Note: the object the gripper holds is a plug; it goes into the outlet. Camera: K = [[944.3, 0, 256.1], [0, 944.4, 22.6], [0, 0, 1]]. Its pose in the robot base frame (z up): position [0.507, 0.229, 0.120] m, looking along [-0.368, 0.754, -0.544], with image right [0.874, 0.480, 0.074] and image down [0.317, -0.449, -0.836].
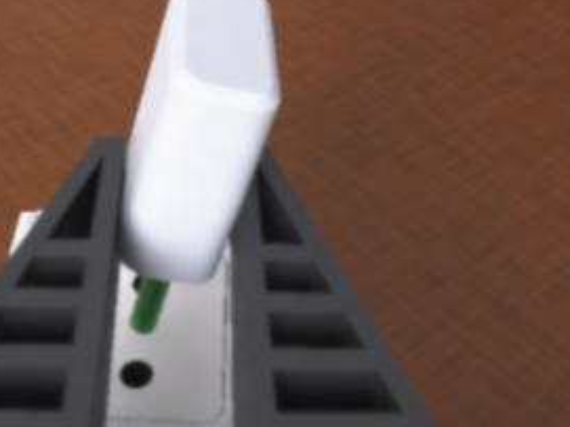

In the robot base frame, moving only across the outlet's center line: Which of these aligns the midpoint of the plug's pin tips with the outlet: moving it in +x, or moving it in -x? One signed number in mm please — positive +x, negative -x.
0.1

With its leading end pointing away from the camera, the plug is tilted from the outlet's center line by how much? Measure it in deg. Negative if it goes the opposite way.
-2

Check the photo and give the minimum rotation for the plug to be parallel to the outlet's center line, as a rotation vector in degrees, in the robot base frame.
[9, -9, 0]

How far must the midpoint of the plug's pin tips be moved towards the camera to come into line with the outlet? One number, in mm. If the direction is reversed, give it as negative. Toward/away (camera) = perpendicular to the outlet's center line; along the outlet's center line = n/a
0.8

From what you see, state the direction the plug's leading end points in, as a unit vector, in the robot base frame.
[-0.16, -0.15, -0.98]

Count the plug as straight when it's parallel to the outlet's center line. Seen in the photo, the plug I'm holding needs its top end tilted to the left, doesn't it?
Yes

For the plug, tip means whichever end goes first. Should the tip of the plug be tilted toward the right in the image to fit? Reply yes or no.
yes

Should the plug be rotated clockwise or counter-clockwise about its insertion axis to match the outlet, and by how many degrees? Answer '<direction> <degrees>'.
clockwise 2

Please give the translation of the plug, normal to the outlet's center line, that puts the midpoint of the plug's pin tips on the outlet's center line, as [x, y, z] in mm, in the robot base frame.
[0.1, -0.9, 0.0]
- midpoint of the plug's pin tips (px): [144, 280]
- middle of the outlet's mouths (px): [142, 326]
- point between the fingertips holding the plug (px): [179, 173]
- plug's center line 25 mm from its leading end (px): [181, 166]
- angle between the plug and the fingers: 93 degrees
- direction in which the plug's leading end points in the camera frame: [-0.28, 0.83, 0.48]
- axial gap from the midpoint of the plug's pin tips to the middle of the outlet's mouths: 10.6 mm
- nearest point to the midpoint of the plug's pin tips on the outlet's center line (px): [142, 284]
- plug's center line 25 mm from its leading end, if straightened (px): [146, 167]
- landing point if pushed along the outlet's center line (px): [144, 322]
